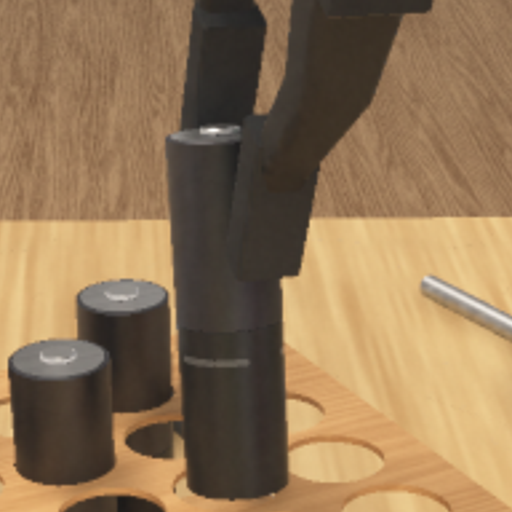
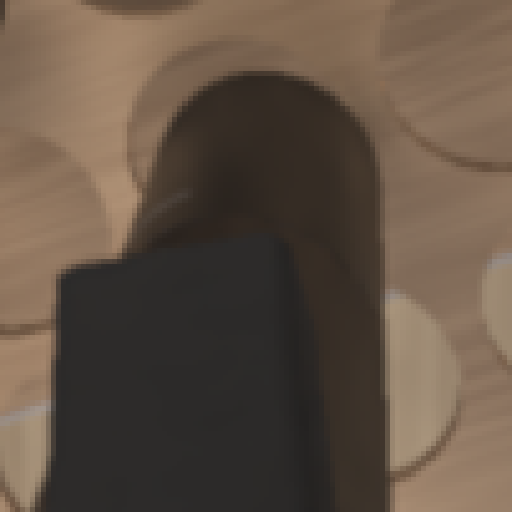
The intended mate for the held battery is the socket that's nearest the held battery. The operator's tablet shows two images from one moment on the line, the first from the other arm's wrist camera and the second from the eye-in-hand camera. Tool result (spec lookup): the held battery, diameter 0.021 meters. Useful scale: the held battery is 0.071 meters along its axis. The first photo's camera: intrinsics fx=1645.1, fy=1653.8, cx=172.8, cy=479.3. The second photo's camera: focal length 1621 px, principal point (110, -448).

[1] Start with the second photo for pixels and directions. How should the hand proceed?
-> Swing the held battery's back end 2° right and 8° farther from the camera, pivoting on its leading end. Move the held battery 3 mm left and 2 mm closer to the camera. Then slide it straight in.
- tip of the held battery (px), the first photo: (238, 483)
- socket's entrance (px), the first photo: (225, 485)
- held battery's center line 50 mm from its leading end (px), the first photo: (225, 238)
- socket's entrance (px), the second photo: (241, 148)
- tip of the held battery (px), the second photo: (267, 182)
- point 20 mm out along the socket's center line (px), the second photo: (230, 270)
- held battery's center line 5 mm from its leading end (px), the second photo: (264, 203)
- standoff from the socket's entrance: 2 mm
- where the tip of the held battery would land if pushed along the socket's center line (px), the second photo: (267, 174)
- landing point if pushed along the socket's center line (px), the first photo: (238, 490)
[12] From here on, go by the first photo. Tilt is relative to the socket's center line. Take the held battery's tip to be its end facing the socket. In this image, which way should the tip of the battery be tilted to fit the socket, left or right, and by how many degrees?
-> Left, 2 degrees
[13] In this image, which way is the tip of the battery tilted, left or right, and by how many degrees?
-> Right, 2 degrees
